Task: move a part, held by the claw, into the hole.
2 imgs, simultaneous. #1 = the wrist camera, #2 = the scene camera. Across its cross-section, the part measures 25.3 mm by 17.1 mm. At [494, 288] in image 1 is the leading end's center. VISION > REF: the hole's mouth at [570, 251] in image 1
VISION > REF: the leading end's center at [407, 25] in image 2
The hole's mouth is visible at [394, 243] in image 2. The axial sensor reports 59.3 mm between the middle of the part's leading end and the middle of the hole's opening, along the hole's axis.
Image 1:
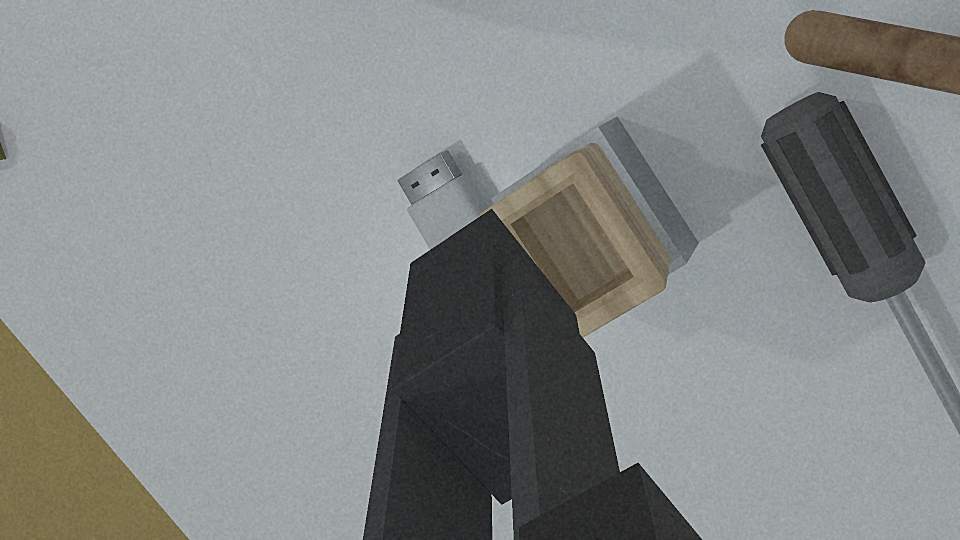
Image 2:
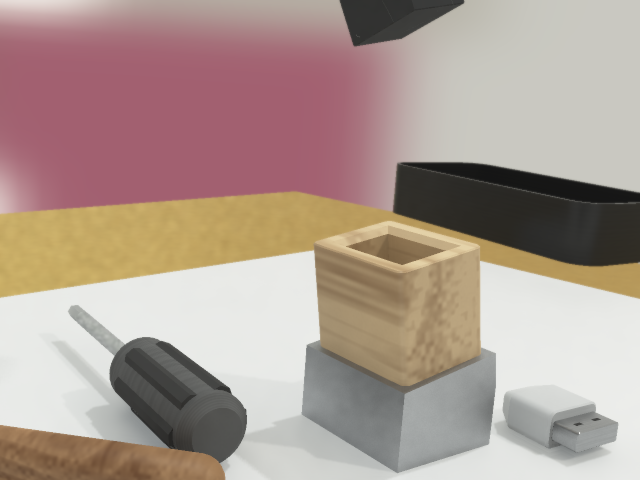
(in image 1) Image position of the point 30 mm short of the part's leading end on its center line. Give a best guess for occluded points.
[497, 389]

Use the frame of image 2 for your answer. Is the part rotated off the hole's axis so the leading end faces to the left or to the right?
right

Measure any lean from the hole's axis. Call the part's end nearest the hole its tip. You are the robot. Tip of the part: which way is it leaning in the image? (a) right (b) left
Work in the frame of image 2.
a

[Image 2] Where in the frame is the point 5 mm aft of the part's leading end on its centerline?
[402, 6]

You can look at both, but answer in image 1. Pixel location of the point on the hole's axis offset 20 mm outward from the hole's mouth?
[557, 268]

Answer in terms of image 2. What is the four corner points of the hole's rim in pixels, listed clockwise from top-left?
[340, 241], [387, 227], [451, 245], [402, 261]

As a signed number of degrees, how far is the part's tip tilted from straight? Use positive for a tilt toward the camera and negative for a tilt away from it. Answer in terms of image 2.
+15°

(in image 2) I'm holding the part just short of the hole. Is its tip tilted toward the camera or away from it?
Toward the camera.

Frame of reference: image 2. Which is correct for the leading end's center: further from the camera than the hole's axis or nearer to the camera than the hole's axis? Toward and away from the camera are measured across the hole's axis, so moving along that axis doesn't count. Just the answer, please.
nearer

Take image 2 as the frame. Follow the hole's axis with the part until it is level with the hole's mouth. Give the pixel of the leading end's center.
[414, 246]

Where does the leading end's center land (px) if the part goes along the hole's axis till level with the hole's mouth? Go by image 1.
[549, 234]

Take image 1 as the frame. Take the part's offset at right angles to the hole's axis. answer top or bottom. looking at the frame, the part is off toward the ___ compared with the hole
top

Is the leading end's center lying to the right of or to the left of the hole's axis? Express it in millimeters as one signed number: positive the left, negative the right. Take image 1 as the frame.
5.0

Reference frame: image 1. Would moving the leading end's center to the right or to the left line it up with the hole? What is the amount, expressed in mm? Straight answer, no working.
right, 5.0 mm
